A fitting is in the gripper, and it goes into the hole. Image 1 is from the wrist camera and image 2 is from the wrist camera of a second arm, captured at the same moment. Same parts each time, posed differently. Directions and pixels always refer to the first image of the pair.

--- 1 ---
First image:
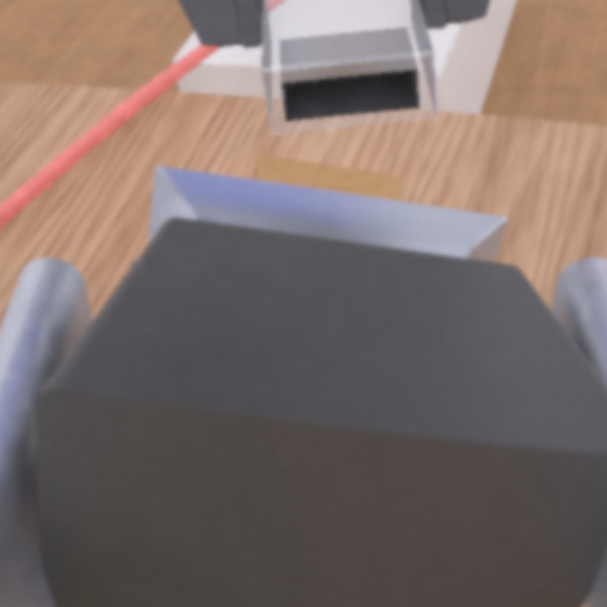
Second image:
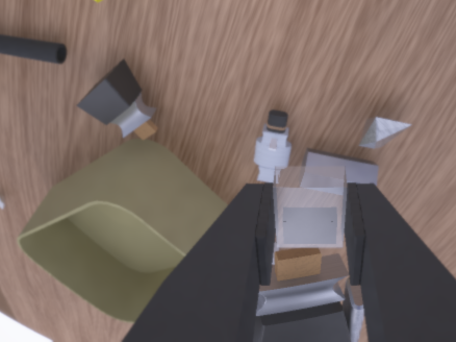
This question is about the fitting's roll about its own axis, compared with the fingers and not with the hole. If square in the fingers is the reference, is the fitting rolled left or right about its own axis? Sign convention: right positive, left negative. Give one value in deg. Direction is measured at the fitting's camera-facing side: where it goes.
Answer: +10
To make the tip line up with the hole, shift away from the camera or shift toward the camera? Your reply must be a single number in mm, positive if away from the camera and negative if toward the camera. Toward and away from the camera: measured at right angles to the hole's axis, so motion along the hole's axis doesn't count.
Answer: -3.3
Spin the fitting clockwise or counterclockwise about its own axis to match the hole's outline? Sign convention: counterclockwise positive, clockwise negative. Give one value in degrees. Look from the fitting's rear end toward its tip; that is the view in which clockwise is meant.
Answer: +15
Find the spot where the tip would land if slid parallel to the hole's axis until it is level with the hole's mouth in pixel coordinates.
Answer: (320, 124)

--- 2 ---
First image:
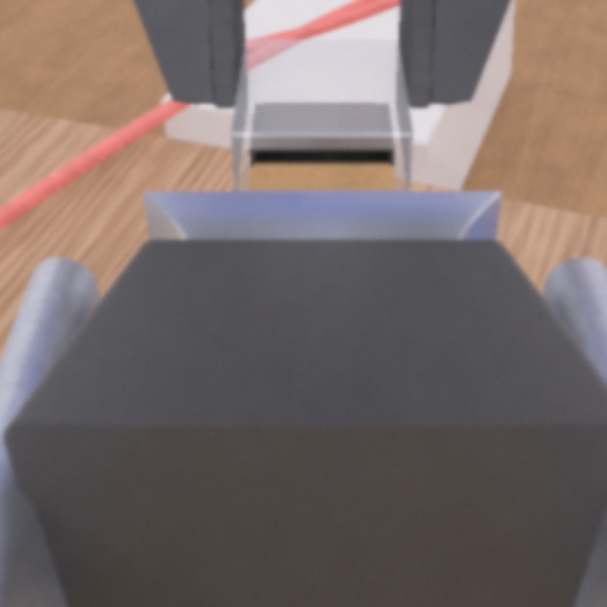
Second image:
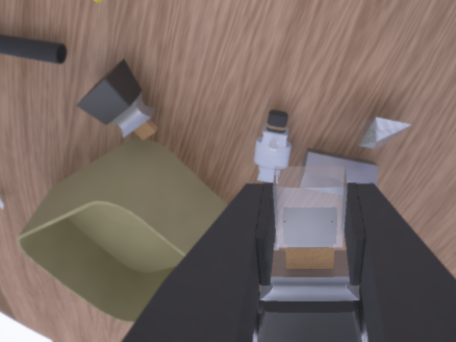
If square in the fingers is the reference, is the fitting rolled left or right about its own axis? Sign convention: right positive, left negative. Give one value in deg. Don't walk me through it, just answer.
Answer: 0
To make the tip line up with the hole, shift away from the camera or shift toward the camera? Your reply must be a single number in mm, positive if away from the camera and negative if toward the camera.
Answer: 0.0
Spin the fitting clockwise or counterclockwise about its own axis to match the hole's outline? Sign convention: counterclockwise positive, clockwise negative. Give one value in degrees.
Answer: 0
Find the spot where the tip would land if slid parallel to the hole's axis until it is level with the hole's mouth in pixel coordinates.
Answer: (322, 170)

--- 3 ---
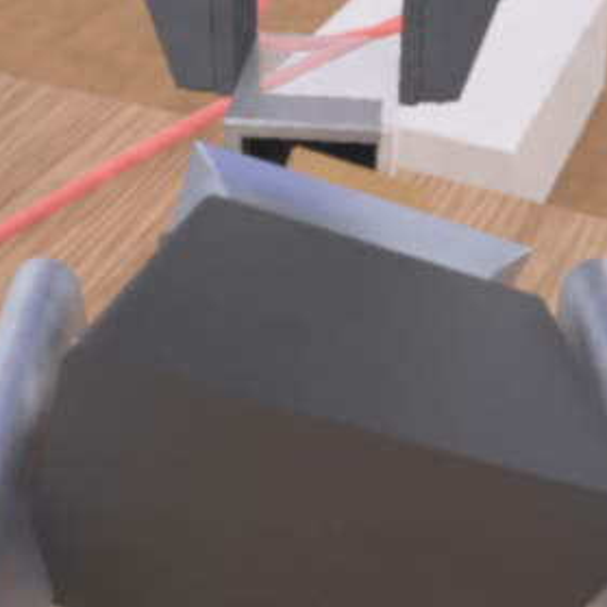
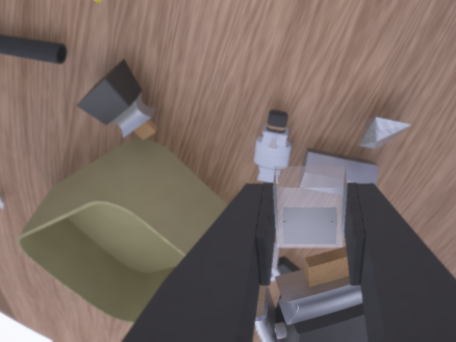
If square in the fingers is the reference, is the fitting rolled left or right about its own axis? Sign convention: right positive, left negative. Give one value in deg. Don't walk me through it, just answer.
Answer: +18
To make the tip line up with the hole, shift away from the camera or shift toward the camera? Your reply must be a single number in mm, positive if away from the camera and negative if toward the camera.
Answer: +2.5
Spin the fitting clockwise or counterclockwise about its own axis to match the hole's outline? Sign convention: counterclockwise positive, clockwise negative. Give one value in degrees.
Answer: +18
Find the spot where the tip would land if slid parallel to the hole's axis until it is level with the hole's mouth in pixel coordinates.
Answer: (359, 149)
